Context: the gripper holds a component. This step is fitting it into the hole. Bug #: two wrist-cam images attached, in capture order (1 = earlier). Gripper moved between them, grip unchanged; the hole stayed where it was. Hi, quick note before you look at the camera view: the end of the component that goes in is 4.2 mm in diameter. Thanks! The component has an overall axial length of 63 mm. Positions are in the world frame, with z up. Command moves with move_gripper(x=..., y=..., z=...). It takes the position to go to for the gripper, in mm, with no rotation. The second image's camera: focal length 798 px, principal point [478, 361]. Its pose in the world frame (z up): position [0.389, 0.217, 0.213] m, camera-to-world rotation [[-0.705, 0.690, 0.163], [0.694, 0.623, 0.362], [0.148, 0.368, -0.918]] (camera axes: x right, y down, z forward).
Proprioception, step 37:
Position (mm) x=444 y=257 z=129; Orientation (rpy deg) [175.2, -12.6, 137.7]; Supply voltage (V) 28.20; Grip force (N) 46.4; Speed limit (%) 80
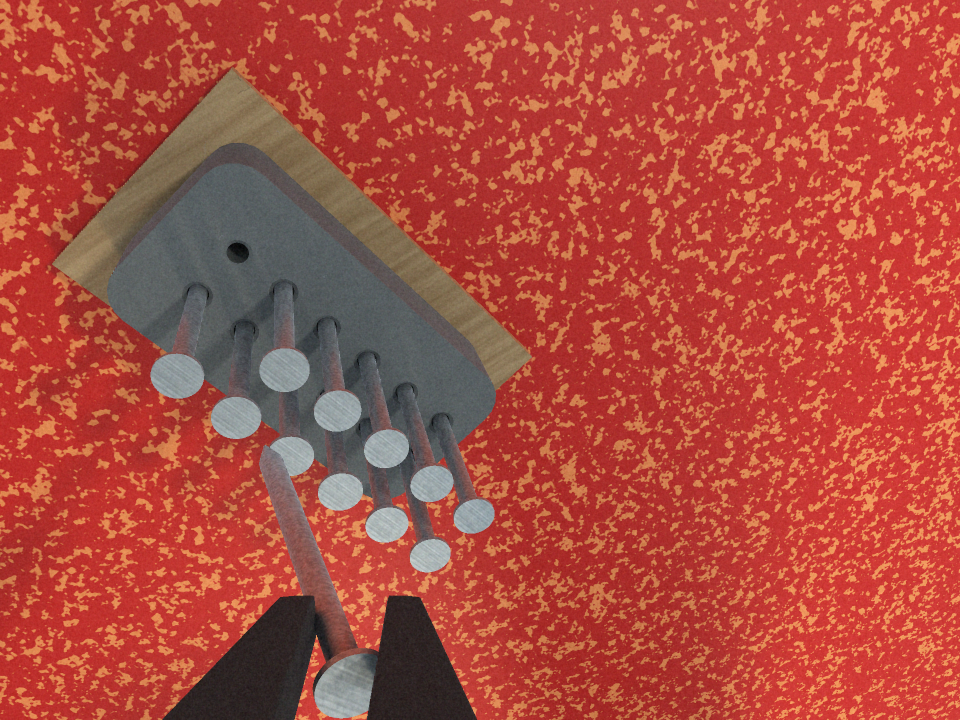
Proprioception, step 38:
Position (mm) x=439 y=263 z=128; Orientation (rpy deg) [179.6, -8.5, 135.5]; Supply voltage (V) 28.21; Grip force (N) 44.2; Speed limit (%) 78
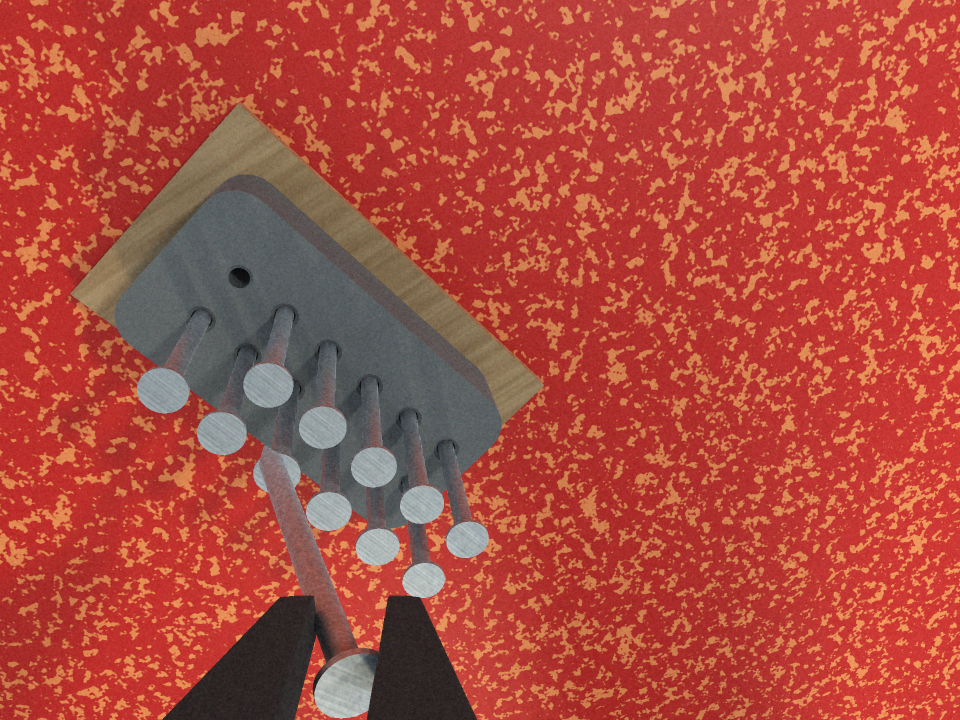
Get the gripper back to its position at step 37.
move_gripper(x=444, y=257, z=129)
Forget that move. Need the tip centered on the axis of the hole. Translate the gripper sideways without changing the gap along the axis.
move_gripper(x=433, y=244, z=128)
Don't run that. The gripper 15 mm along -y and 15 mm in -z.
move_gripper(x=439, y=248, z=113)
